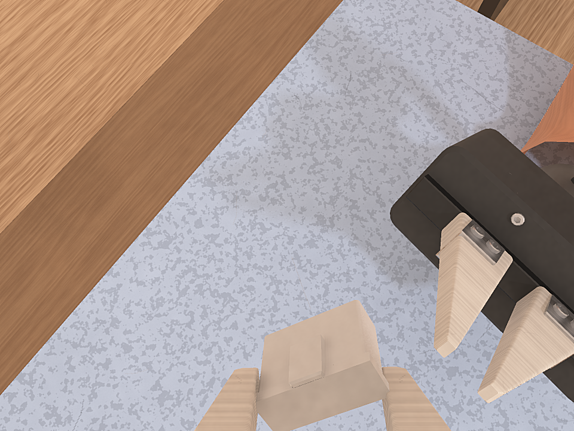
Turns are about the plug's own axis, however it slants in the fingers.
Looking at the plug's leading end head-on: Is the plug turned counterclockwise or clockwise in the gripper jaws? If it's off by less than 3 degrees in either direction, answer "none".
Clockwise

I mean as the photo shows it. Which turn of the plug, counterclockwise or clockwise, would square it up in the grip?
Clockwise

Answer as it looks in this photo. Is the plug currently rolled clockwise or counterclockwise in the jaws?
Counterclockwise

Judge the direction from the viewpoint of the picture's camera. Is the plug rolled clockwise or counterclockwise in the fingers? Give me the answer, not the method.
Counterclockwise
